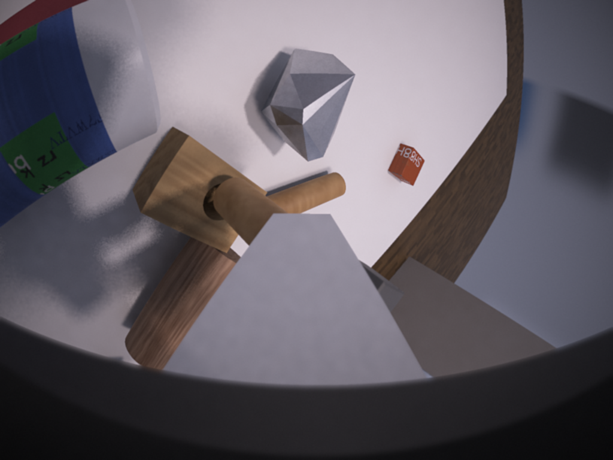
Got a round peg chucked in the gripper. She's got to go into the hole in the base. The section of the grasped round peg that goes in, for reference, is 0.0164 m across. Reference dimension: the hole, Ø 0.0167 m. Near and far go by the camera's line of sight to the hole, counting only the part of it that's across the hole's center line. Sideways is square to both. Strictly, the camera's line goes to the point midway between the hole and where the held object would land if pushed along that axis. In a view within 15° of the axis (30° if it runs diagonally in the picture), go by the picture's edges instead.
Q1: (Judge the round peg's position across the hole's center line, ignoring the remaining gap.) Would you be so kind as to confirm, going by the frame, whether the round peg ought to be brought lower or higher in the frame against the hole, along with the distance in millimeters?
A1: Lower, 4.5 mm
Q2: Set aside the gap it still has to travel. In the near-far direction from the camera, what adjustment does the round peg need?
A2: Move it farther from the camera.
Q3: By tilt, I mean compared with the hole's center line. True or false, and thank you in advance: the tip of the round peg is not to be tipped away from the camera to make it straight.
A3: False
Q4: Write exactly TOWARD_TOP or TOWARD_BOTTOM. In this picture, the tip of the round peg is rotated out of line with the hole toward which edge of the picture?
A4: TOWARD_TOP
